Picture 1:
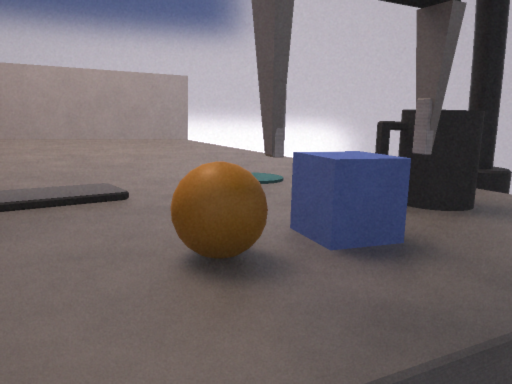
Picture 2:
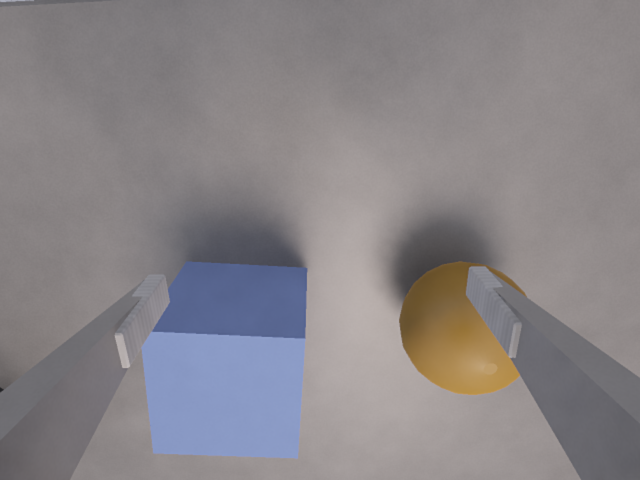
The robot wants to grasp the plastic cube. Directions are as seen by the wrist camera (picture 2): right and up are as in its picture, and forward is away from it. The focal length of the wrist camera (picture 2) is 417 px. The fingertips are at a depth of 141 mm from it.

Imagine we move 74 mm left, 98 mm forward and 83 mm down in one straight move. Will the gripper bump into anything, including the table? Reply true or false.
true

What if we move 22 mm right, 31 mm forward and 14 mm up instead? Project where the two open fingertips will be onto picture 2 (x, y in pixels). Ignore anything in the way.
[250, 245] and [494, 239]

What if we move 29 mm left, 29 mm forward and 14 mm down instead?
[122, 315] and [370, 308]

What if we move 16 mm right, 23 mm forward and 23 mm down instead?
[229, 339] and [486, 333]

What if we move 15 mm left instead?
[124, 288] and [423, 280]

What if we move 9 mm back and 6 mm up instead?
[157, 274] and [476, 266]

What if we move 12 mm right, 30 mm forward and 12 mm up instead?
[224, 251] and [470, 245]

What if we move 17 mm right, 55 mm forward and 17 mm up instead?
[246, 238] and [460, 233]

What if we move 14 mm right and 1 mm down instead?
[208, 291] and [507, 283]
